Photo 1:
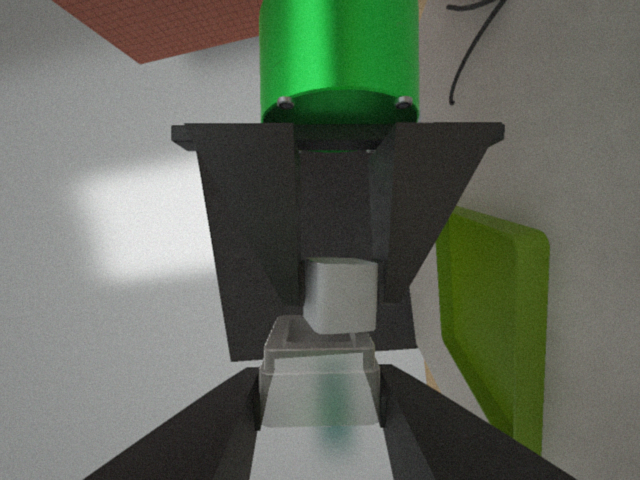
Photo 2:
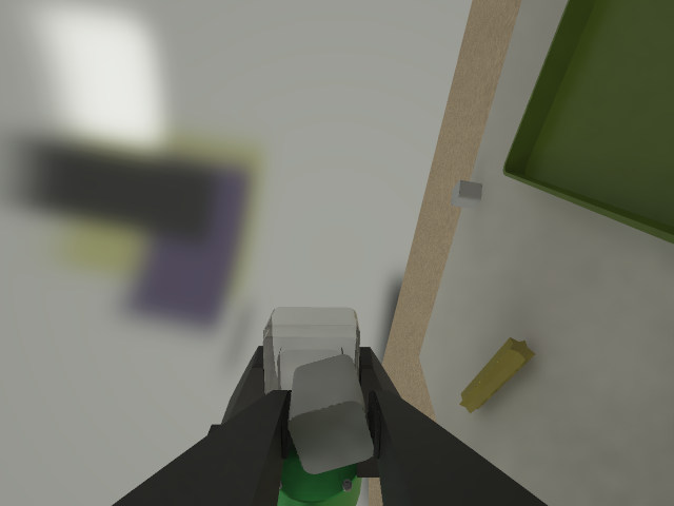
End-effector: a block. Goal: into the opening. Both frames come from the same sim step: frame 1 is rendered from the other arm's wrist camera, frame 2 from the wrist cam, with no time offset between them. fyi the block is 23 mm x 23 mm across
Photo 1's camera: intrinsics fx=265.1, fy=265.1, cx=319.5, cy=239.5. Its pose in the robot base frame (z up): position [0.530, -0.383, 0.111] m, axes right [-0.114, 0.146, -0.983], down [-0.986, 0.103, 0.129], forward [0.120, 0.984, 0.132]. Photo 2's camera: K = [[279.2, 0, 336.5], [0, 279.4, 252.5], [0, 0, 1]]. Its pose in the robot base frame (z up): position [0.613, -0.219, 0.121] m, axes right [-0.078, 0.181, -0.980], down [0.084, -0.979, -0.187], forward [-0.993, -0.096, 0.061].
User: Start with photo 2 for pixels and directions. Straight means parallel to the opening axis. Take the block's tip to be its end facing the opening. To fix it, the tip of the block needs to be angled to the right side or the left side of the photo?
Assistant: It needs to be angled to the right side.
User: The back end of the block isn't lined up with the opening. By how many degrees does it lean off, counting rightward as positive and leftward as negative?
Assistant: +3.1°
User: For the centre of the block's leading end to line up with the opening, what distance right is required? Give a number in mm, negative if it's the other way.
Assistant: -7.2
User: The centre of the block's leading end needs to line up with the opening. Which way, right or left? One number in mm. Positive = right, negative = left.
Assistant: -7.2
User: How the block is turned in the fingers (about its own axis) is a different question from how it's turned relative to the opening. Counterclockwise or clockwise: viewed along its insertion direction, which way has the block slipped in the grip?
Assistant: It has slipped counterclockwise in the grip.
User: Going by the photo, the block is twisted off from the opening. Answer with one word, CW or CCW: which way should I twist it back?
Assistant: CW
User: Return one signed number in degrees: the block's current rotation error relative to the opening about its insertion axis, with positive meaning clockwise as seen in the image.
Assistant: -16.0
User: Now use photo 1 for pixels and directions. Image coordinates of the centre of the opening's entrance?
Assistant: (318,328)
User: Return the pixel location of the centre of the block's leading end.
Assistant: (337,321)
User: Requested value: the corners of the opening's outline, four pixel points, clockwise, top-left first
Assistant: (288,318), (348,317), (357,341), (280,343)
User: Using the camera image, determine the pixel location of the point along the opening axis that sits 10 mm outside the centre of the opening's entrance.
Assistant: (318,302)
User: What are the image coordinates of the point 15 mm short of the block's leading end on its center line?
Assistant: (339,282)
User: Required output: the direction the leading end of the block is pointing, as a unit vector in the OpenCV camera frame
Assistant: [-0.04, 1.00, 0.02]
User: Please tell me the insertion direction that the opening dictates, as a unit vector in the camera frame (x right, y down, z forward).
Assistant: [0.01, 1.00, 0.02]
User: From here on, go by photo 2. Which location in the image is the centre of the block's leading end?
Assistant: (328,385)
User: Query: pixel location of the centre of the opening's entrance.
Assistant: (310,378)
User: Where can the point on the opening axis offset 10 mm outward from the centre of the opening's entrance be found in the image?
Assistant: (308,397)
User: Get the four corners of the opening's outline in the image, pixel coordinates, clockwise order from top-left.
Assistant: (276,349), (344,349), (342,406), (278,406)
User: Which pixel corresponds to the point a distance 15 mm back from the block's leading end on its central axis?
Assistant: (330,416)
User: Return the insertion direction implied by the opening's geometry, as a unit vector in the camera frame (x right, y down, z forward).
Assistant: [-0.02, -0.23, 0.97]
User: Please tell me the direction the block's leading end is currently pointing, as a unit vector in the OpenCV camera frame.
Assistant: [-0.07, -0.23, 0.97]
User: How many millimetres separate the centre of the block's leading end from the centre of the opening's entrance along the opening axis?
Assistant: 2.7 mm
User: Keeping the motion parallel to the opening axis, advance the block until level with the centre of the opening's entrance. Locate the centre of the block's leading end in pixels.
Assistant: (328,380)
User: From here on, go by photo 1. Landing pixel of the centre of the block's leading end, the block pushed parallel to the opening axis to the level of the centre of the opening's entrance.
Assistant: (337,328)
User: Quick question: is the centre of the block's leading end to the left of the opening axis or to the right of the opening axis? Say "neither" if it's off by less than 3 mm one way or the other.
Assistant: Right
